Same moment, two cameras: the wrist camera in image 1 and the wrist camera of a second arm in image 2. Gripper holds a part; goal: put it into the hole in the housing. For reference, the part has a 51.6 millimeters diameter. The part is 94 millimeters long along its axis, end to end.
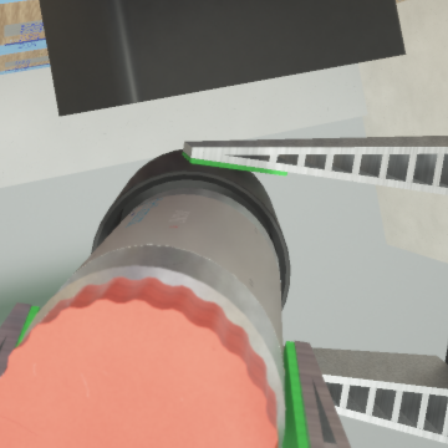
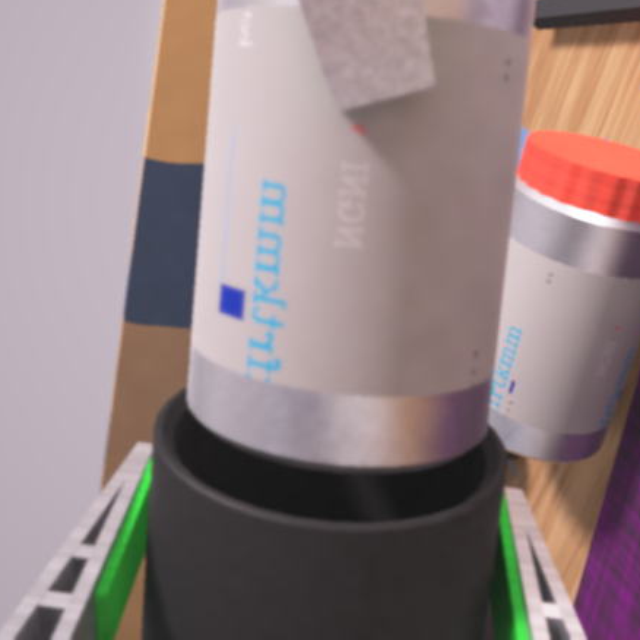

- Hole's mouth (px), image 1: (188, 269)
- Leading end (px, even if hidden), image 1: (192, 271)
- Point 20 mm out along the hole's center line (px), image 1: (185, 292)
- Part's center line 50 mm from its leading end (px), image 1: (167, 339)
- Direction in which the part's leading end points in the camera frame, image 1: [0.18, -0.02, 0.98]
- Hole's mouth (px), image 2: (331, 427)
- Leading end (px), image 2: (336, 413)
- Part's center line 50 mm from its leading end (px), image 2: (364, 125)
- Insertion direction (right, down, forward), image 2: [-0.09, 0.98, 0.17]
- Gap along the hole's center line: 3.2 mm
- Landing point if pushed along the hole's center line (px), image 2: (334, 430)
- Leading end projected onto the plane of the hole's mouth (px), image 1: (193, 268)
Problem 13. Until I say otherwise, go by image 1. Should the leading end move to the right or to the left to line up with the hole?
Left
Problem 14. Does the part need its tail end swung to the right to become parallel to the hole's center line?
Yes
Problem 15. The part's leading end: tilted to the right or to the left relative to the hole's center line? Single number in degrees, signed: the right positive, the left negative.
4
